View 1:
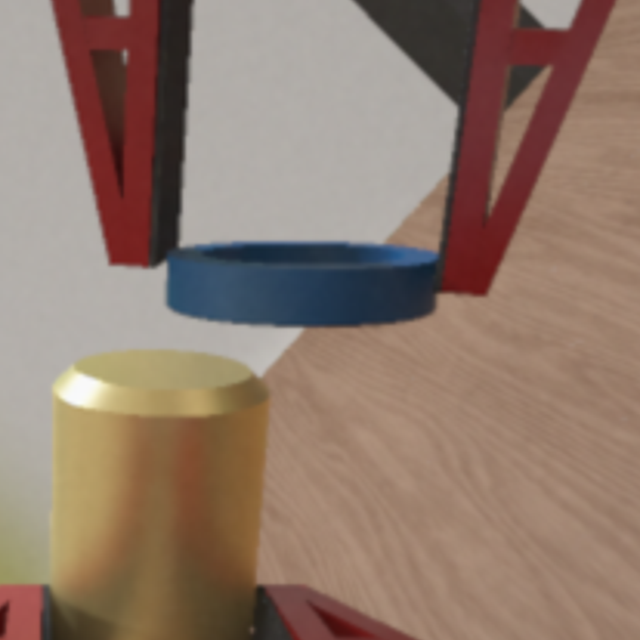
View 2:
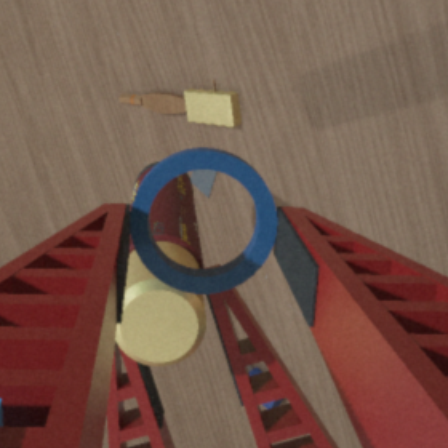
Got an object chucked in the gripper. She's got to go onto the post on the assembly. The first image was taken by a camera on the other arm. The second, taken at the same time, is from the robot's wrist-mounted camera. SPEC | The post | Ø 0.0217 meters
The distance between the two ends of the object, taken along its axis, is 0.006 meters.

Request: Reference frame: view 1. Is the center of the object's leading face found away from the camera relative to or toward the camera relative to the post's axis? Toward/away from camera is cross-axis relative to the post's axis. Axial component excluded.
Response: Away
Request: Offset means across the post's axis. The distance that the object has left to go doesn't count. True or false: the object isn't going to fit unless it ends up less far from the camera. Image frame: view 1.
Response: True
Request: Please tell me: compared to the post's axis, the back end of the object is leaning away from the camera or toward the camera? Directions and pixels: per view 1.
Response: Away
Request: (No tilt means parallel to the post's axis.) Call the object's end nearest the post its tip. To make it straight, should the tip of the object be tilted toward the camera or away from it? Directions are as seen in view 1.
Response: The tip should be tilted 2° away from the camera.
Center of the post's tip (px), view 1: (162, 368)
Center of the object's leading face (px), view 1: (298, 307)
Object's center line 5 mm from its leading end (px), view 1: (301, 262)
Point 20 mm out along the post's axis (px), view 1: (171, 155)
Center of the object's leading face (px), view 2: (202, 217)
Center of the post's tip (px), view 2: (158, 326)
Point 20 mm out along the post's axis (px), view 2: (157, 368)
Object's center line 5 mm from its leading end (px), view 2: (203, 223)
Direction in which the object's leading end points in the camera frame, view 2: [0.05, -0.23, 0.97]
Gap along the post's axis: 2.1 mm
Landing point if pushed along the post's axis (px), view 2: (202, 215)
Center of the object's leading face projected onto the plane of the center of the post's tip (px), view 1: (297, 326)
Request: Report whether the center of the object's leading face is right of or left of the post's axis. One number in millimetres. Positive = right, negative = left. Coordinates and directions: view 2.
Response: 10.6
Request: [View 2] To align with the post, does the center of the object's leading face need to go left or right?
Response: Left
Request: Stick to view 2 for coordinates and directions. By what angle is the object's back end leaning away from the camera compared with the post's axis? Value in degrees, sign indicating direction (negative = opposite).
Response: -2
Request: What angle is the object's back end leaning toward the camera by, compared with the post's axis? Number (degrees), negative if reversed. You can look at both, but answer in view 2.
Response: 2
